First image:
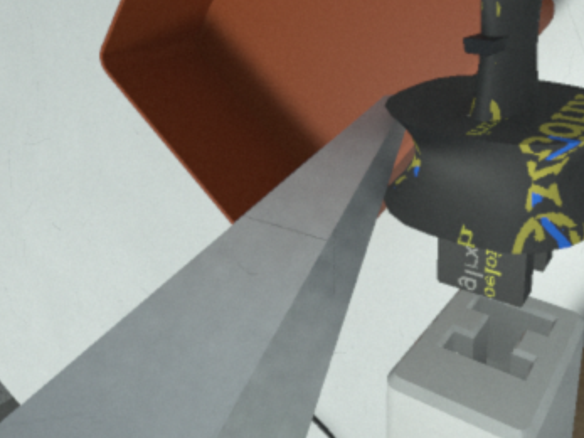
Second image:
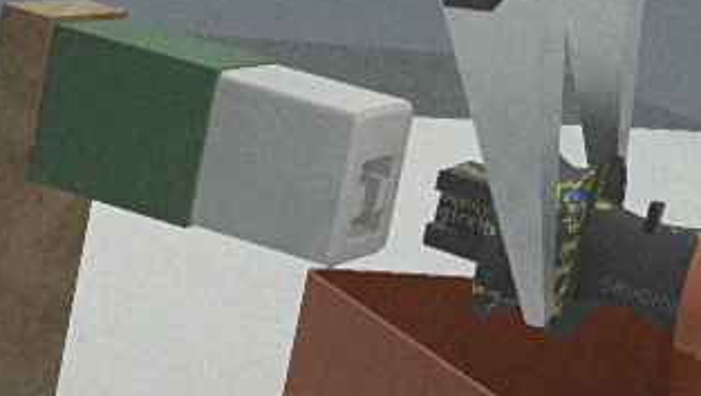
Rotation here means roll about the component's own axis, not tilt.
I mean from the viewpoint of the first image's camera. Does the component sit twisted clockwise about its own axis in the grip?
Yes
